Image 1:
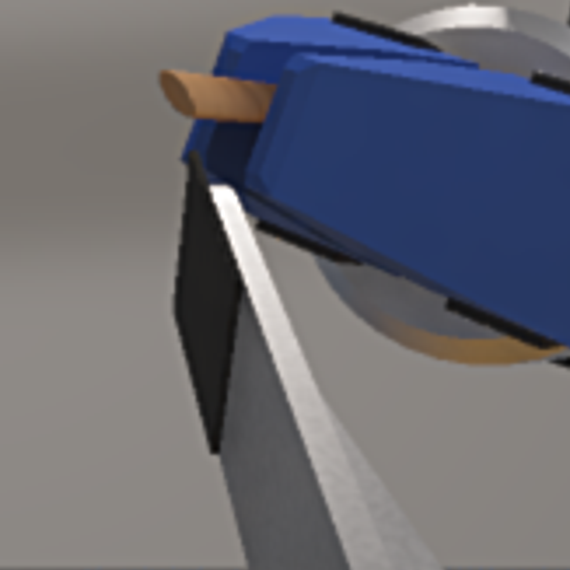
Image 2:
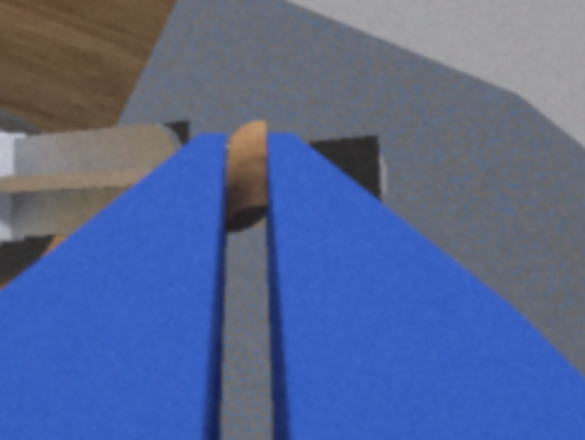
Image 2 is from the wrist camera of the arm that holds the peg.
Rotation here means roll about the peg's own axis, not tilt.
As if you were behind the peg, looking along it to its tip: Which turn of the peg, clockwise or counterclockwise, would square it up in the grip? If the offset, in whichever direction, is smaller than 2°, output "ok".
clockwise

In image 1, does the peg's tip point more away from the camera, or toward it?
toward

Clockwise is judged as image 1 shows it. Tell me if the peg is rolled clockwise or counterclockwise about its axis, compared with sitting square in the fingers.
clockwise

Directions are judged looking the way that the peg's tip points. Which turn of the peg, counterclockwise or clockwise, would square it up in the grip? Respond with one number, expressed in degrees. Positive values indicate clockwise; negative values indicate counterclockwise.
32
